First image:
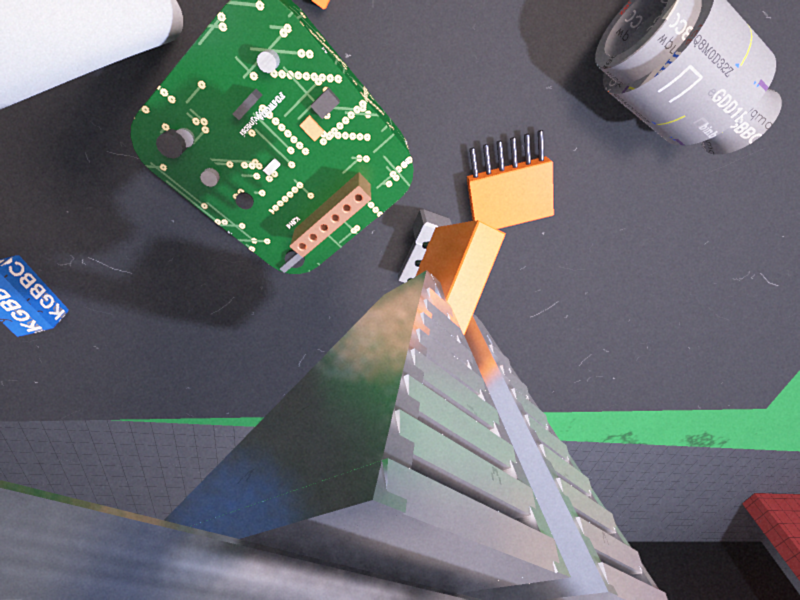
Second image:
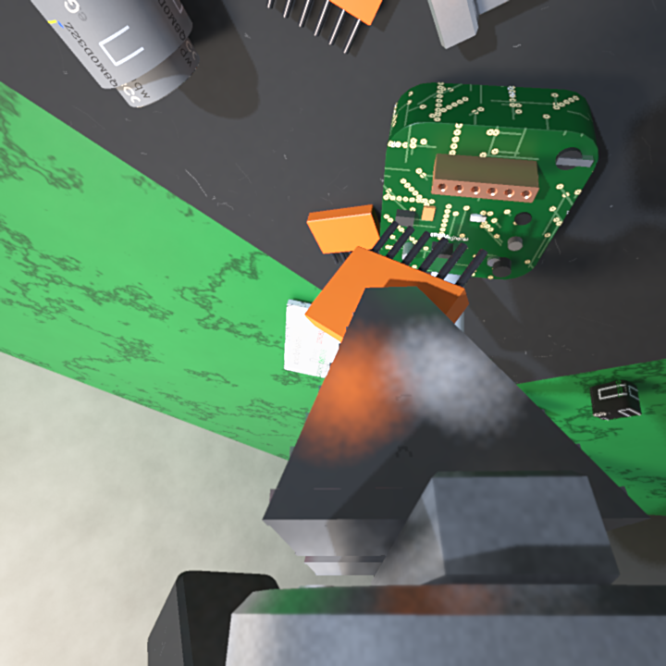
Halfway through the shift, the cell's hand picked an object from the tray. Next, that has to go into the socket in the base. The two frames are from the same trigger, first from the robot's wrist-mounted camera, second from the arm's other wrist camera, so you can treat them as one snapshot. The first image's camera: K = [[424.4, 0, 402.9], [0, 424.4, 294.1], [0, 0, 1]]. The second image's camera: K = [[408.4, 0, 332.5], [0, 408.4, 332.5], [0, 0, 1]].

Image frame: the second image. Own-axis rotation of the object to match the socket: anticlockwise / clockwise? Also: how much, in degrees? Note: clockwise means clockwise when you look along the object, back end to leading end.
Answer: 21° clockwise
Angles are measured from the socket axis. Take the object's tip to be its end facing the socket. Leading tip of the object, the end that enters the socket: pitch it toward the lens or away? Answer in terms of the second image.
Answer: Away
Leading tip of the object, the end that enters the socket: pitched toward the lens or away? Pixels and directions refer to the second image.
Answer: Toward the lens
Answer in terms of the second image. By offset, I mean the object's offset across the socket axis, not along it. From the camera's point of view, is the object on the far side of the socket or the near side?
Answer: The near side
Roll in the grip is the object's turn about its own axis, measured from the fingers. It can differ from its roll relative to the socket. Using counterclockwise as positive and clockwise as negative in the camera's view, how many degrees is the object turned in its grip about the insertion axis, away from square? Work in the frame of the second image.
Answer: +15°
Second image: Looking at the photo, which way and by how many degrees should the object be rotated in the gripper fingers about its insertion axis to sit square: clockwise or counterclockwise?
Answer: clockwise, 15°
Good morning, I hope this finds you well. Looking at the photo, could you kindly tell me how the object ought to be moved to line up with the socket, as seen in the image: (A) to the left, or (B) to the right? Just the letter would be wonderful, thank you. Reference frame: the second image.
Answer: B
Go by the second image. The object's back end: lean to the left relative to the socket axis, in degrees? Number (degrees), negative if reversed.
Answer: 30
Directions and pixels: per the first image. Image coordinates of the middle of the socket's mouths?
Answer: (329, 223)
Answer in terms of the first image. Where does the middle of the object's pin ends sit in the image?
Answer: (406, 290)
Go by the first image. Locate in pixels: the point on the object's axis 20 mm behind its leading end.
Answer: (433, 298)
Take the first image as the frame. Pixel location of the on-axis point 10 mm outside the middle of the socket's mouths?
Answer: (327, 238)
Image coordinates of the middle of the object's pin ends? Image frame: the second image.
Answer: (436, 236)
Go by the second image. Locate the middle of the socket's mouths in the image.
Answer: (483, 190)
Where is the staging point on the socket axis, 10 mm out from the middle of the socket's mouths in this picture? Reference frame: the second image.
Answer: (483, 214)
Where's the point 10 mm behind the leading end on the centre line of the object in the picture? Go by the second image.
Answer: (412, 268)
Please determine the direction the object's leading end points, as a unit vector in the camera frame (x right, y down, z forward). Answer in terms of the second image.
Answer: [0.60, -0.79, 0.14]
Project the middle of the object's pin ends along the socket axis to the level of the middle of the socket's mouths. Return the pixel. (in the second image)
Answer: (443, 141)
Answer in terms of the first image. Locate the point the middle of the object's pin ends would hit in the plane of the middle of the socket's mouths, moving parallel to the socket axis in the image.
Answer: (397, 227)
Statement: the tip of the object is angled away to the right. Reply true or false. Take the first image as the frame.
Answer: false
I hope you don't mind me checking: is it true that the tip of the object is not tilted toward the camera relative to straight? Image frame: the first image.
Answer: Yes
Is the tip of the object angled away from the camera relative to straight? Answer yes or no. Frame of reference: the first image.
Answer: yes
